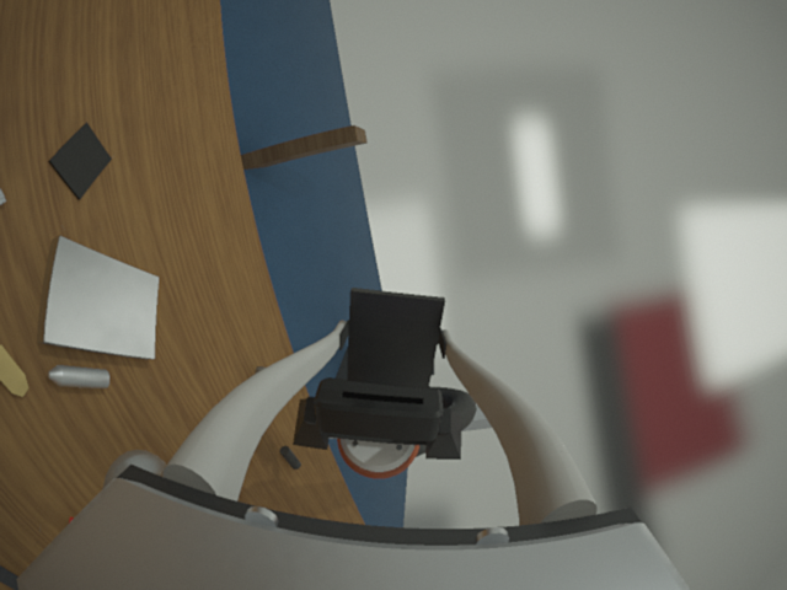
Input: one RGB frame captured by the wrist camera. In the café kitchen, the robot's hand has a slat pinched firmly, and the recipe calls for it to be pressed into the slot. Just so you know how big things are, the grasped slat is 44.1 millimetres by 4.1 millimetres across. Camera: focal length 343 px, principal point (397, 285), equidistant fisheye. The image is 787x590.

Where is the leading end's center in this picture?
(388, 383)

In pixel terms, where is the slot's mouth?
(382, 397)

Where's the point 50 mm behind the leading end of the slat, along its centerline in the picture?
(397, 301)

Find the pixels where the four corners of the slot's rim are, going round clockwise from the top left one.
(343, 390), (423, 397), (423, 404), (341, 397)

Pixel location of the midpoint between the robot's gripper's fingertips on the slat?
(393, 331)

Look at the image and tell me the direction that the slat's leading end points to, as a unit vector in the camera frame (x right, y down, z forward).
[-0.10, 0.91, 0.41]

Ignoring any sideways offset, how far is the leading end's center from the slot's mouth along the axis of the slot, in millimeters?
10.0 mm

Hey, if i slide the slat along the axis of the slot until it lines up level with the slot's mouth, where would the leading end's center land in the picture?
(387, 396)

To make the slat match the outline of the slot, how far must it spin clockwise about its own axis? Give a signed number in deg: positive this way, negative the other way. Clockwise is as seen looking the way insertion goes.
0

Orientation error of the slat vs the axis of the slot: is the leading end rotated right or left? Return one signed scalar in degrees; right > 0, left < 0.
-1

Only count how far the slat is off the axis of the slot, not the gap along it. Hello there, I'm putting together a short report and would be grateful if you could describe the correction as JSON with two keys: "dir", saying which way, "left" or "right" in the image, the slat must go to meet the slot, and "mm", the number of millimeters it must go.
{"dir": "left", "mm": 2.4}

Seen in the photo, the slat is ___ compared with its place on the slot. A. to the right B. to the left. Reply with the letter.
A

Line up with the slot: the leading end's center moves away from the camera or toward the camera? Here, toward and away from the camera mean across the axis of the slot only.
Toward

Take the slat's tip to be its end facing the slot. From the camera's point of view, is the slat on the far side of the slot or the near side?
The far side

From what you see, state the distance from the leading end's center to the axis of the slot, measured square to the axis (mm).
2.8 mm
